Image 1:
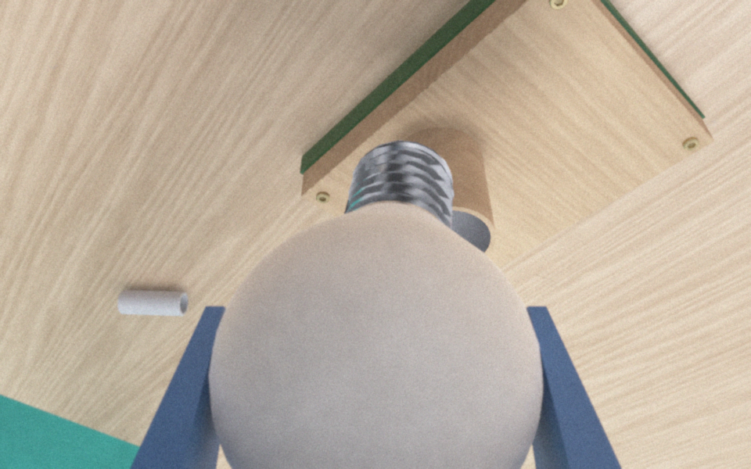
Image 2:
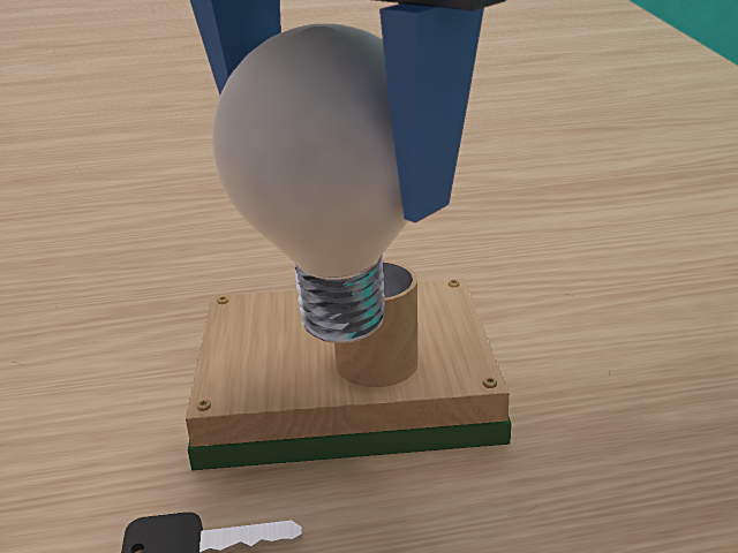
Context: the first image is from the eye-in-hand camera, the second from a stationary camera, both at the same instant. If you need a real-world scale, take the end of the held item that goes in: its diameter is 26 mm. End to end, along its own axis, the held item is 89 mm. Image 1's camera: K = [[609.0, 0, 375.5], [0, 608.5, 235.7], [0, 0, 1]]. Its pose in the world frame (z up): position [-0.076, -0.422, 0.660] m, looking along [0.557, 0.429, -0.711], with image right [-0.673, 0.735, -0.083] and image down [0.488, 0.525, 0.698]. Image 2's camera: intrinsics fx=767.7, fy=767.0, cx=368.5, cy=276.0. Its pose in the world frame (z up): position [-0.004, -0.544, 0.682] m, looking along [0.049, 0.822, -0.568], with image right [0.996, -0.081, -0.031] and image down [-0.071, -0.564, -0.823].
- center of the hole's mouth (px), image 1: x=444, y=241
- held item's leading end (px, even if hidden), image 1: x=403, y=181
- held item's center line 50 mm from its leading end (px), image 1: x=381, y=332
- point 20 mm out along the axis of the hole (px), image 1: x=450, y=297
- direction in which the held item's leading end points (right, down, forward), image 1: [0.12, -0.65, 0.75]
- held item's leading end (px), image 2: x=343, y=316
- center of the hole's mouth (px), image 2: x=373, y=279
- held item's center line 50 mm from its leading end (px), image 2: x=330, y=175
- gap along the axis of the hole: 3.2 mm
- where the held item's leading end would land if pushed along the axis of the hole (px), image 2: x=343, y=325
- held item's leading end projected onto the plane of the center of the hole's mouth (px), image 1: x=403, y=172

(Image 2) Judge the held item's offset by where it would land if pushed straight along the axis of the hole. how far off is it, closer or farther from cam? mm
closer, 28.5 mm

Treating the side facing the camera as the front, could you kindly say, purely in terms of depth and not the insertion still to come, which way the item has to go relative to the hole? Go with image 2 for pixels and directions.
Toward the back

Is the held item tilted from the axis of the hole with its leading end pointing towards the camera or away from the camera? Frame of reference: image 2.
away

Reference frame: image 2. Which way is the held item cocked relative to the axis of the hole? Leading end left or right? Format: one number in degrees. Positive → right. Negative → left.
1

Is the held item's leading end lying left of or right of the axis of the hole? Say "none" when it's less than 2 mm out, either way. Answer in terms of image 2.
left

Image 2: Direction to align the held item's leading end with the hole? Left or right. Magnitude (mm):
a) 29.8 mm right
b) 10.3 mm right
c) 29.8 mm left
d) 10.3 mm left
b

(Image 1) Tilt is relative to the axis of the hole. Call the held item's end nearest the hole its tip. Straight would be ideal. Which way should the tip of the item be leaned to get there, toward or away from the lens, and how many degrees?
Toward the lens, 9°

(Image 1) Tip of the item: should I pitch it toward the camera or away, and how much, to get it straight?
Toward, 9°

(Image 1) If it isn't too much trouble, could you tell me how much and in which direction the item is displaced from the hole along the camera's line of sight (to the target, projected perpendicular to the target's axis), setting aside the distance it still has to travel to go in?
28.6 mm toward the camera

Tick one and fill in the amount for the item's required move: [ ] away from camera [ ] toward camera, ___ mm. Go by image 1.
Away from camera, 28.6 mm
